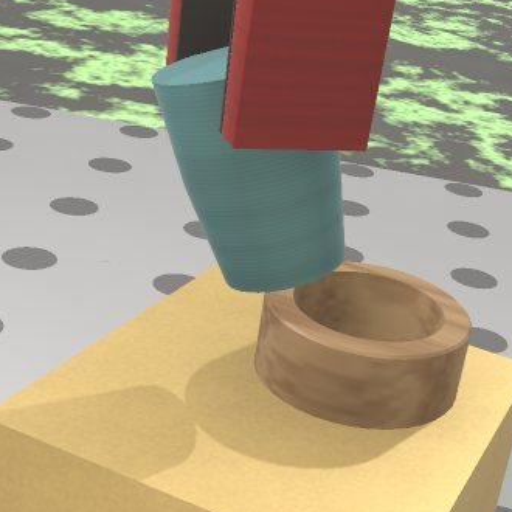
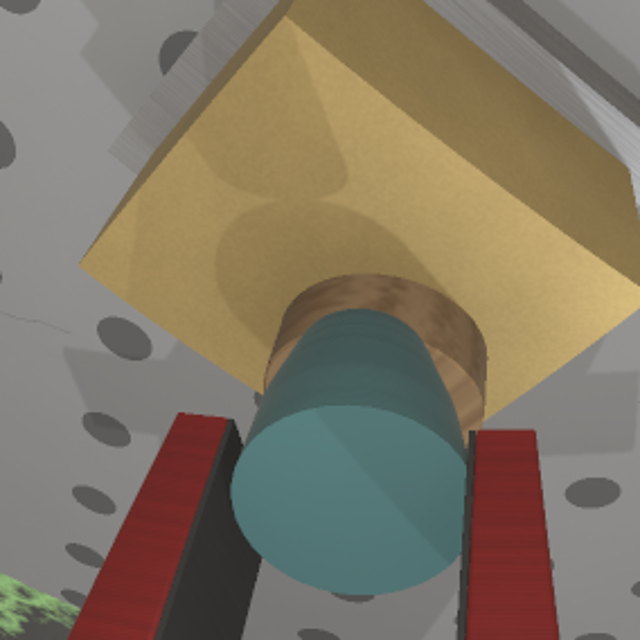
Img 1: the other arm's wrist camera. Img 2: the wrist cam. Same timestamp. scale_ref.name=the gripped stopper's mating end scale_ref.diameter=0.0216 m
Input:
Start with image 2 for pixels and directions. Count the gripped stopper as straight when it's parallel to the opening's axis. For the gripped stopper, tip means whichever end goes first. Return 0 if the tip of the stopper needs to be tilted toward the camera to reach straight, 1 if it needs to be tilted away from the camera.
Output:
0

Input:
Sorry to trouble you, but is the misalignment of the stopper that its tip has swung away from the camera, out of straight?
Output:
Yes

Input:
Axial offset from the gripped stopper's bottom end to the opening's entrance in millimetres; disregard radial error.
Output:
5.7 mm

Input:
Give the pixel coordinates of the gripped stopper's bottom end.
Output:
(362,370)

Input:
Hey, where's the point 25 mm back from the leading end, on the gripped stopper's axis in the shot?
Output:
(355,480)

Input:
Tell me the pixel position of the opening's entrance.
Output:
(372,407)

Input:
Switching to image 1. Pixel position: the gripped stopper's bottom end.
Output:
(285,265)

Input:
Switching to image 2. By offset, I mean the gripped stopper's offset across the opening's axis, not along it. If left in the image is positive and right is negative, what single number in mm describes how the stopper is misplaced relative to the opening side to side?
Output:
+2.1 mm

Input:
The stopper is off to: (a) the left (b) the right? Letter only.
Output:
a

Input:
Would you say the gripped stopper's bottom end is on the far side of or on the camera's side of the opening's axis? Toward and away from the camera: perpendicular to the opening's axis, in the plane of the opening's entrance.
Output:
Camera's side

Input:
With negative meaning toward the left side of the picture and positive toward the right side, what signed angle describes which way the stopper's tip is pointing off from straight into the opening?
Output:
-4°

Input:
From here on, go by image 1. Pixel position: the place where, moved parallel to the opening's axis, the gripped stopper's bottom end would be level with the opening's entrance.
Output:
(279,301)

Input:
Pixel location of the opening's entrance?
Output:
(368,304)

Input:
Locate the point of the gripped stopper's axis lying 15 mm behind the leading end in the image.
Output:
(261,165)

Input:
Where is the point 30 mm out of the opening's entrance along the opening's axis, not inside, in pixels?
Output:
(407,107)

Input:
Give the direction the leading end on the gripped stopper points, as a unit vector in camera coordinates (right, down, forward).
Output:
[0.20, 0.92, 0.35]

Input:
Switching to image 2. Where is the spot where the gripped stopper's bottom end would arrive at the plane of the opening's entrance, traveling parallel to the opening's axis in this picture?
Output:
(368,340)

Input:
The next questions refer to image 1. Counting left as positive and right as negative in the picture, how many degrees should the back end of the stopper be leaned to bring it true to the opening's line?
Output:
-21°

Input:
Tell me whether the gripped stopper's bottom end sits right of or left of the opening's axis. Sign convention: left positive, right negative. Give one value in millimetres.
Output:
12.7

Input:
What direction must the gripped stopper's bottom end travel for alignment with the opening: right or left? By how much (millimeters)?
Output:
Right, 12.7 mm
